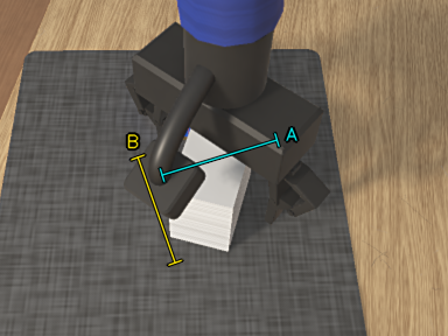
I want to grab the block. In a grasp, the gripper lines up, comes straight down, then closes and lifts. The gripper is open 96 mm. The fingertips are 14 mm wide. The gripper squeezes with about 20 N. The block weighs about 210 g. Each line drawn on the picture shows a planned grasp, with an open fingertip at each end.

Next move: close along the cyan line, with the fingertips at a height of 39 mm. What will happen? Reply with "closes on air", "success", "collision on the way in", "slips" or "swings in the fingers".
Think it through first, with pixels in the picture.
Open fingertips: (162, 175) and (277, 140)
Way in: clear.
The fingers overlap it by 27 mm from their tips.
Width at the pads: 62 mm
Once gripped, the pads press on it about 15° from head-on.
Weight: about 210 g
Center of mass: (212, 182), 20 mm horizontally from the middle of where it's gripped
The pads can hold that.
Answer: success
